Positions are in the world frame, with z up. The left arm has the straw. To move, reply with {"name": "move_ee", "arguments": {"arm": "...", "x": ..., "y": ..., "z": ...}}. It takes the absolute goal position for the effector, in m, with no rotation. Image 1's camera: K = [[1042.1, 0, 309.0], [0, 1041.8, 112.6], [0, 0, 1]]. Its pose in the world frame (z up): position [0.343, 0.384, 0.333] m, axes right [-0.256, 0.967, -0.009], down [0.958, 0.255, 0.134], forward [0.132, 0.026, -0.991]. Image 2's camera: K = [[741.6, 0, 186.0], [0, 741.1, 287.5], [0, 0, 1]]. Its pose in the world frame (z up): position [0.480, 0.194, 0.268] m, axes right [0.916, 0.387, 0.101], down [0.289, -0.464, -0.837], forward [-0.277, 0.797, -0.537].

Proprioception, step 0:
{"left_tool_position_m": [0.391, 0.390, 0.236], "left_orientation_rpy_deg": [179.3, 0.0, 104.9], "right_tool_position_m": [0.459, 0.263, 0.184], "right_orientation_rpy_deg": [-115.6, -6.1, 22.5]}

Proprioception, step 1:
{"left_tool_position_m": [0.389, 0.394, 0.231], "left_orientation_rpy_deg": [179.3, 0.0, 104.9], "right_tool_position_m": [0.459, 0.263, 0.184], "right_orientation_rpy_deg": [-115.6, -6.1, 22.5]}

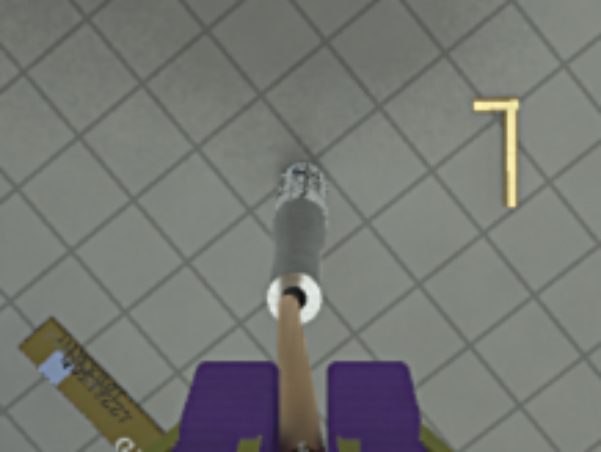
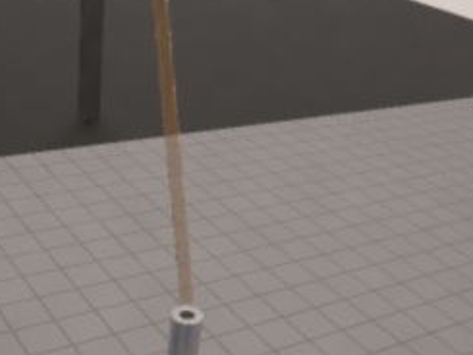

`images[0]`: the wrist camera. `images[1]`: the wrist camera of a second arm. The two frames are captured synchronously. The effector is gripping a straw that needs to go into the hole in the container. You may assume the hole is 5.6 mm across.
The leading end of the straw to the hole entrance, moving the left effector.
{"name": "move_ee", "arguments": {"arm": "left", "x": 0.389, "y": 0.395, "z": 0.224}}

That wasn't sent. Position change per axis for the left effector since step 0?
[-0.002, 0.004, -0.005]

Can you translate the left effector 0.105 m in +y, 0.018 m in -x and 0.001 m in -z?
{"name": "move_ee", "arguments": {"arm": "left", "x": 0.371, "y": 0.499, "z": 0.230}}
